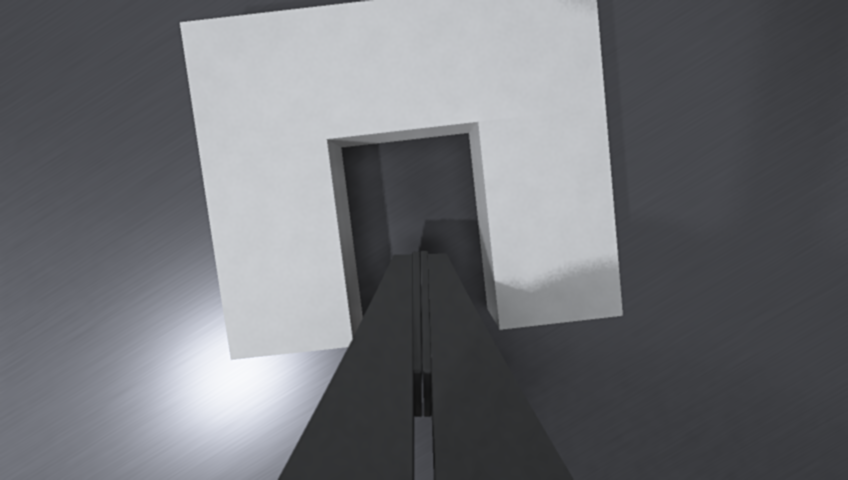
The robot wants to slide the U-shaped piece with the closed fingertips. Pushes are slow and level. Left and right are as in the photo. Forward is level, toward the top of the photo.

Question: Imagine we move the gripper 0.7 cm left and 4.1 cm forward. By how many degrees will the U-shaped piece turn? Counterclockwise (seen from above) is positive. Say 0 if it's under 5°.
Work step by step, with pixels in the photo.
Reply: The push goes from (420, 274) to (389, 78).
In the photo, it goes mostly up.
The center of mass is at (406, 156).
The push's line passes through the center of mass.
Pushing up, through the center of mass, slides it with almost no turn.
Answer: 0

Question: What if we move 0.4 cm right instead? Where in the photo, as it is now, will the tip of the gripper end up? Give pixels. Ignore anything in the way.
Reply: (437, 274)

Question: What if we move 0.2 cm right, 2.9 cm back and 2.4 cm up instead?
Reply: (433, 456)

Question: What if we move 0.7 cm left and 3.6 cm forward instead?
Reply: (389, 104)
